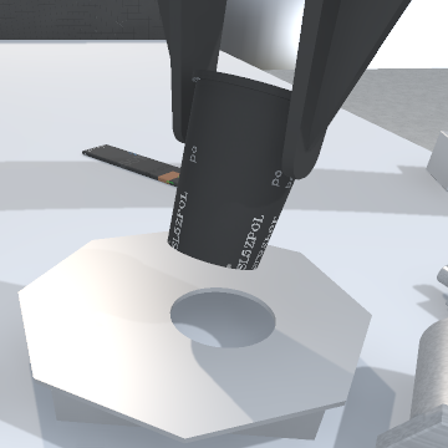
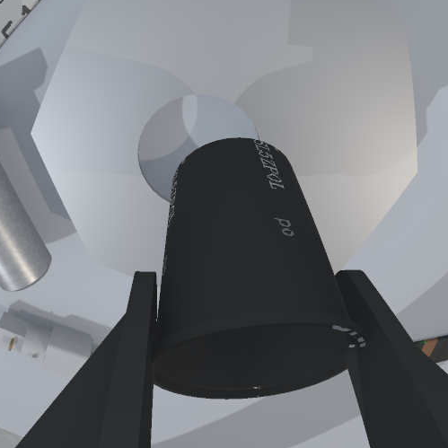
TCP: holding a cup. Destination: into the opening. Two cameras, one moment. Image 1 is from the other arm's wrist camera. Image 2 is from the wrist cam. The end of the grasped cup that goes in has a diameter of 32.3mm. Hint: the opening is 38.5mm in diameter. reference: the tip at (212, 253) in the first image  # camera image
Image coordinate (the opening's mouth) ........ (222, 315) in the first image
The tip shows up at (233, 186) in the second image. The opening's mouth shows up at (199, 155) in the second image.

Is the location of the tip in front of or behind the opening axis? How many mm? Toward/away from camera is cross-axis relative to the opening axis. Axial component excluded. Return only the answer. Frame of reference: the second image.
behind, 2 mm
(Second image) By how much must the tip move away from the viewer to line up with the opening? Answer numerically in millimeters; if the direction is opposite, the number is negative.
-2
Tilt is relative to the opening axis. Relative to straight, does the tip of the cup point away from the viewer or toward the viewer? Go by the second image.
toward
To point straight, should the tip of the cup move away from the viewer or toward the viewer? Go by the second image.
away
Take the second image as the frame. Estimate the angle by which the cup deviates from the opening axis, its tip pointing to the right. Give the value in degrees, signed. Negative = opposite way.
4
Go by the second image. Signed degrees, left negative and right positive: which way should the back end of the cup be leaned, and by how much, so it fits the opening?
+4°
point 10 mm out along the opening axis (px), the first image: (225, 291)
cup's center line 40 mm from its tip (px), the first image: (250, 125)
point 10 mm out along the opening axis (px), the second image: (201, 167)
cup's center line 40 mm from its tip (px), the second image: (251, 327)
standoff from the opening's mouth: 21 mm
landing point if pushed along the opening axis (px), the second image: (225, 157)
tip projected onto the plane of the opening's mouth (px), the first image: (207, 305)
